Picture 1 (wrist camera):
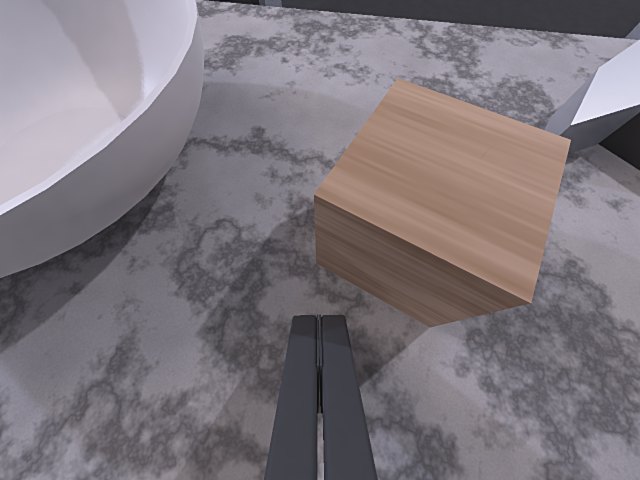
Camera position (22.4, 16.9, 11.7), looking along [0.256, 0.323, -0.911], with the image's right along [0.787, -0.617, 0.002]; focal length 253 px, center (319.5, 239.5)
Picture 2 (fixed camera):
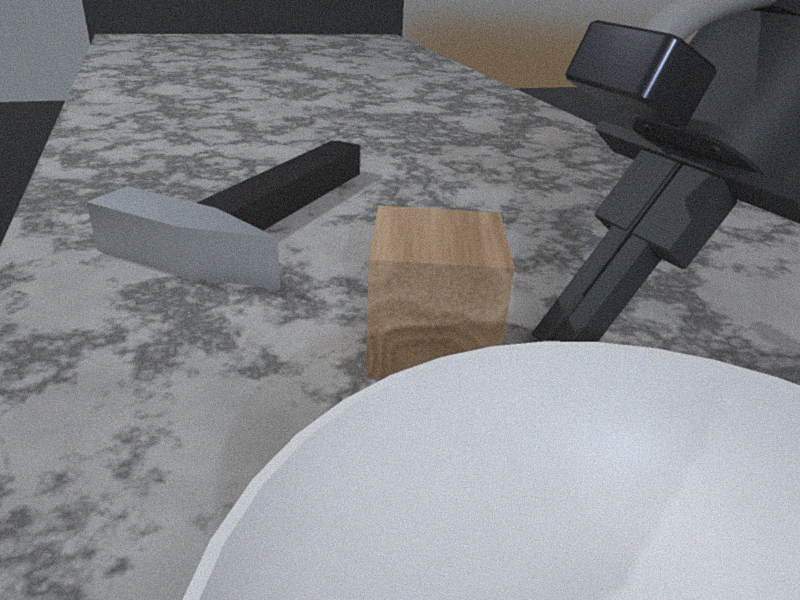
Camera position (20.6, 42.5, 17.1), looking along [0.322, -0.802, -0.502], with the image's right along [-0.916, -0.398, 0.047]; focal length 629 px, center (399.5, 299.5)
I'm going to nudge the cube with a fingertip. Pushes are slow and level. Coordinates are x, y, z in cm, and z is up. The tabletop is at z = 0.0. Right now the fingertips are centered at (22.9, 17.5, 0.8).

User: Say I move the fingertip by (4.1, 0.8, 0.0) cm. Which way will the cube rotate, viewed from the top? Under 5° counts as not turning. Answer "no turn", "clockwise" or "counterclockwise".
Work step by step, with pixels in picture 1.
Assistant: The push goes from (319, 333) to (379, 260).
In picture 1, it goes mostly up.
The center of mass is at (415, 215). Projected to the push's height, it's at (400, 237).
The push's line passes through the center of mass.
Pushing up, through the center of mass, slides it with almost no turn.
Answer: no turn

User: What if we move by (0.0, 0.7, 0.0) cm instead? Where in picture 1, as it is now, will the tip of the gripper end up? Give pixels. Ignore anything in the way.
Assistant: (308, 318)

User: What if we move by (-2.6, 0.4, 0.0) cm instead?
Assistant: (258, 370)
